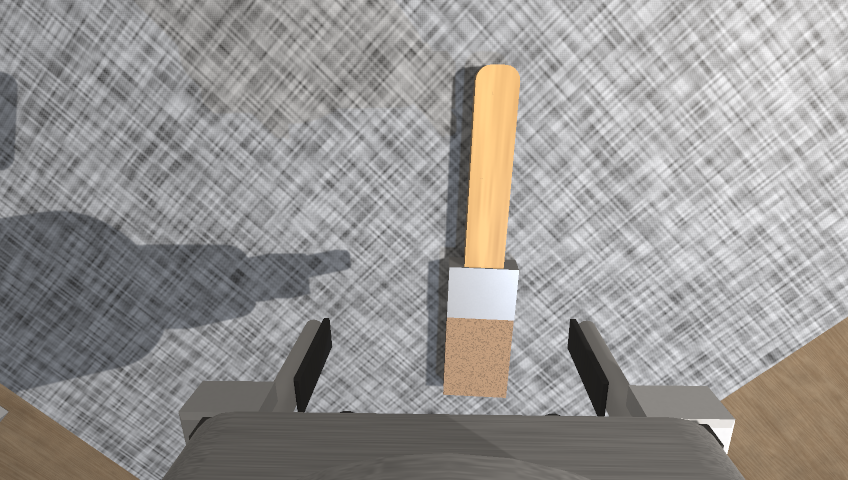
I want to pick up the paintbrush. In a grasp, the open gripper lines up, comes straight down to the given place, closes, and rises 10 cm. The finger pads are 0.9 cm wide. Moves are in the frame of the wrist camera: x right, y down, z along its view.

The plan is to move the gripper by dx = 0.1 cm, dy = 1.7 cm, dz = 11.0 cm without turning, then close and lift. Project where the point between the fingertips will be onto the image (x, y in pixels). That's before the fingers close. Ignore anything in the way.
(439, 324)

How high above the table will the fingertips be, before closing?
0.3 cm

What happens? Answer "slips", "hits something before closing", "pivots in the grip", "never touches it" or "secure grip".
hits something before closing
